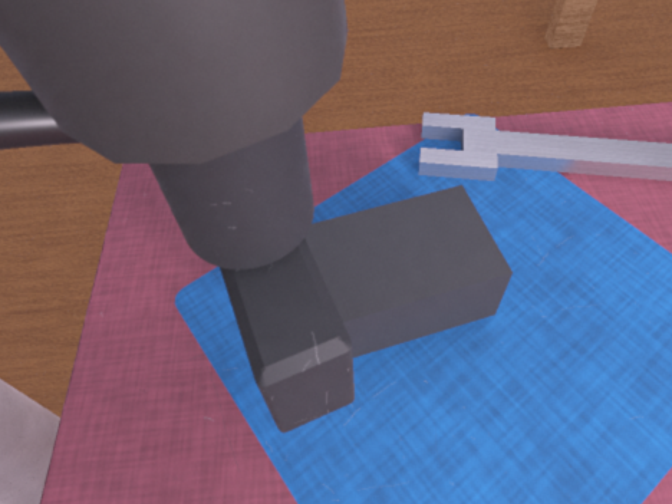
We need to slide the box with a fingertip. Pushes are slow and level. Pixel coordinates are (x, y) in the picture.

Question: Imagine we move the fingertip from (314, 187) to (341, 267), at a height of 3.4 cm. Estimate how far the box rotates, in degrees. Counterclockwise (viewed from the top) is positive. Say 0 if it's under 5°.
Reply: 26
